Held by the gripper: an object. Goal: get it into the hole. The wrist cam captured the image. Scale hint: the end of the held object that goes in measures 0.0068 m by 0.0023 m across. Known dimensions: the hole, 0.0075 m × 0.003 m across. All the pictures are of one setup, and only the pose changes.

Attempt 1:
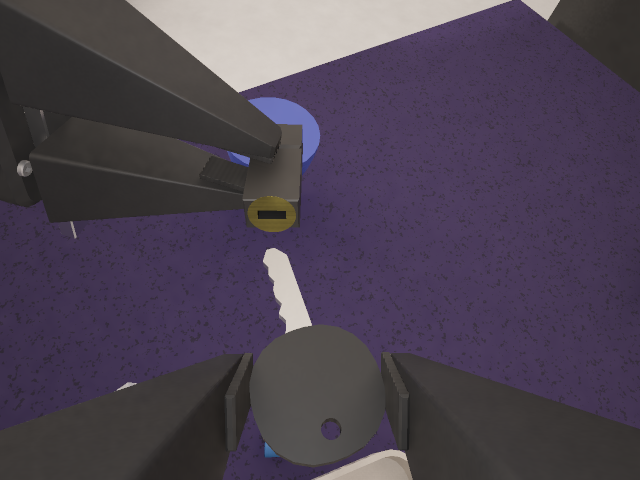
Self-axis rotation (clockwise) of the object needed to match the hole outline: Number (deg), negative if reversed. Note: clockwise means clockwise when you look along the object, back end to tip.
0.7

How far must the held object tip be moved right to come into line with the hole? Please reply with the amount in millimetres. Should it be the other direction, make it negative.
-0.7

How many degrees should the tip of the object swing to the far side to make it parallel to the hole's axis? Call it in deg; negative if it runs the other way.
7.1

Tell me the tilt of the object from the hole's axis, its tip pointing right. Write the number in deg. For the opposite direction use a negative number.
-20.2
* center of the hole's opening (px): [271, 214]

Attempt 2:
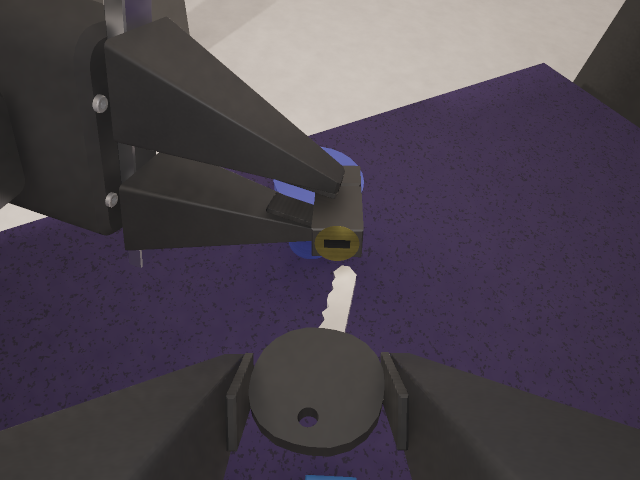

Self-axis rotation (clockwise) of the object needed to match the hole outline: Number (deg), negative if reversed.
0.5

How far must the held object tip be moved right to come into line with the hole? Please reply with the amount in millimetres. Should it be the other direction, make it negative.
-2.5

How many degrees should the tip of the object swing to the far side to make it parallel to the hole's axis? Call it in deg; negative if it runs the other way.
-0.3

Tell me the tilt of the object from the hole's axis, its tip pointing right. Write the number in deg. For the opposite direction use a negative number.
9.1
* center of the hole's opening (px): [336, 243]

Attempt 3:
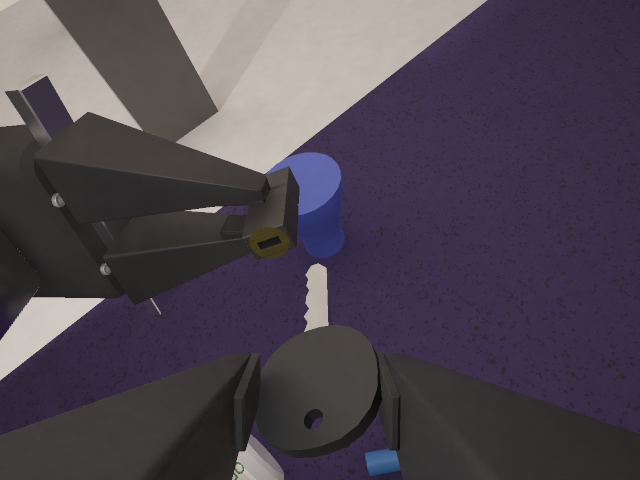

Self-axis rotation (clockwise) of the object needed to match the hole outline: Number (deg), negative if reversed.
1.1

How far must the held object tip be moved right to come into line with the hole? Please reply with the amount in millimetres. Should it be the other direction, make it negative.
-14.4

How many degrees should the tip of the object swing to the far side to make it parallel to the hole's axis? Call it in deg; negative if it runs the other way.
0.1

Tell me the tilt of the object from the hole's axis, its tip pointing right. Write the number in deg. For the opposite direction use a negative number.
0.2
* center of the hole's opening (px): [269, 242]

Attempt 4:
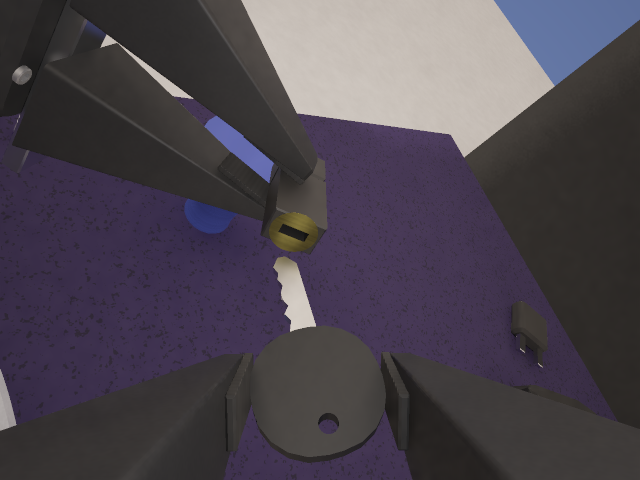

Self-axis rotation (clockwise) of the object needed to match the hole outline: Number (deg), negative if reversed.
27.4

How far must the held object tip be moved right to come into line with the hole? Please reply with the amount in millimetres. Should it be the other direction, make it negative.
2.6

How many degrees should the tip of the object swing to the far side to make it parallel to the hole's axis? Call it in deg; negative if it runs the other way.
6.1

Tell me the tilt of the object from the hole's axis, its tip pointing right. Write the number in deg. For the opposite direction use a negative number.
-15.7
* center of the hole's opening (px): [293, 232]

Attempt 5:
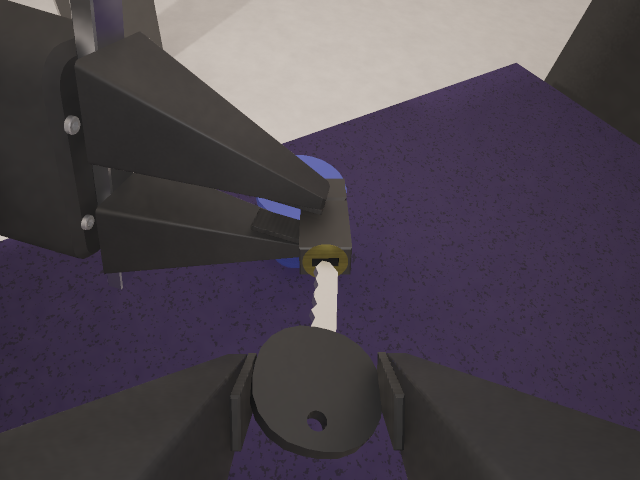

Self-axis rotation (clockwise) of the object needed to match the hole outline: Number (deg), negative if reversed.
-15.9

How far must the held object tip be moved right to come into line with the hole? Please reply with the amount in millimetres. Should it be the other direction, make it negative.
0.1

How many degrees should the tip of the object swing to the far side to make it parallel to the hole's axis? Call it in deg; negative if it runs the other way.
2.0

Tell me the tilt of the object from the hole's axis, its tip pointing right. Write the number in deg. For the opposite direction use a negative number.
3.7
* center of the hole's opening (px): [325, 262]

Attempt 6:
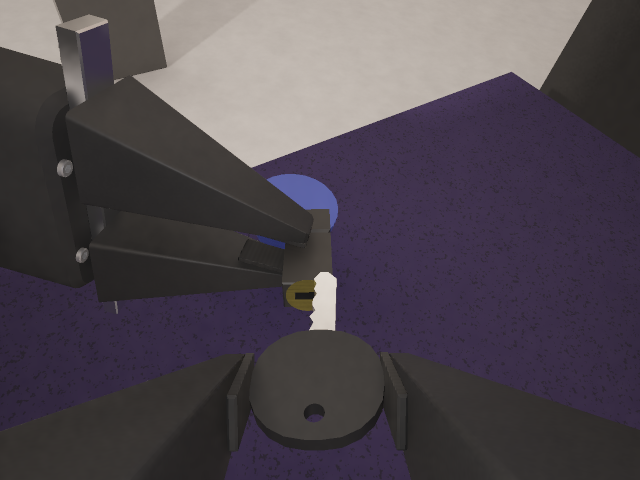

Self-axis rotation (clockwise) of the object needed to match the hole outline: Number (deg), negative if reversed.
3.2

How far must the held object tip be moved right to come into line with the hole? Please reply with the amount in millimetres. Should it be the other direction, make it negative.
-4.8

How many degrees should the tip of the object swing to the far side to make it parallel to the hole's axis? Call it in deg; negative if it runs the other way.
-5.5

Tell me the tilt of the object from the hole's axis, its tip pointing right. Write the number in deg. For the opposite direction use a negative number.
3.4
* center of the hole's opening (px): [307, 295]

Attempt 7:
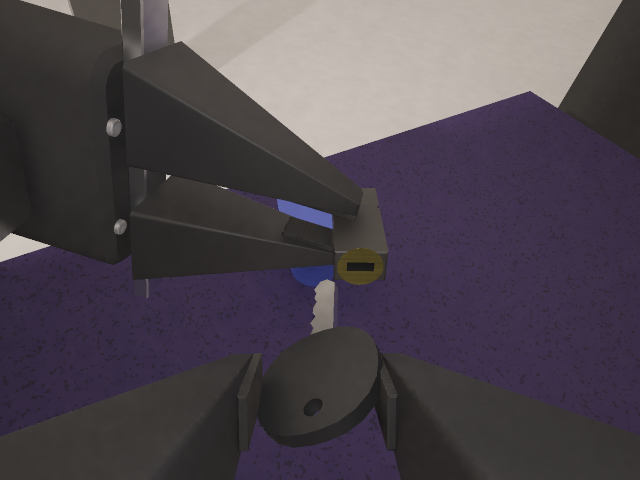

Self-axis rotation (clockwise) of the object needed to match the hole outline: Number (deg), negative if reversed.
25.4

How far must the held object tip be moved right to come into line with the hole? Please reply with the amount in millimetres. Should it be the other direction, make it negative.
10.0

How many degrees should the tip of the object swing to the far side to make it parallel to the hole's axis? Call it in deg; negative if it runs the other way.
-7.2

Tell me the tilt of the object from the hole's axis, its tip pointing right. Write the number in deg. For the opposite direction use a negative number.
1.6
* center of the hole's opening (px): [360, 266]

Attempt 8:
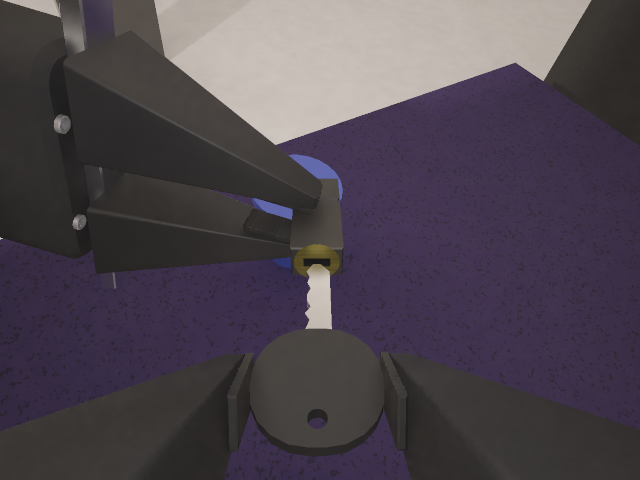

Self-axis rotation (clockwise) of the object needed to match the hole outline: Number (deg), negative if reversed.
0.0

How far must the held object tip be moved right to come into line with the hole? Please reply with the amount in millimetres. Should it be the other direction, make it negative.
0.0

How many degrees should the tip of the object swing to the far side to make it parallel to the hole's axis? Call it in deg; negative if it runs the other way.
0.0

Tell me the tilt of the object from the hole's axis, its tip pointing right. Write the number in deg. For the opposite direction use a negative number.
0.0
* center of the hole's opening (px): [316, 262]
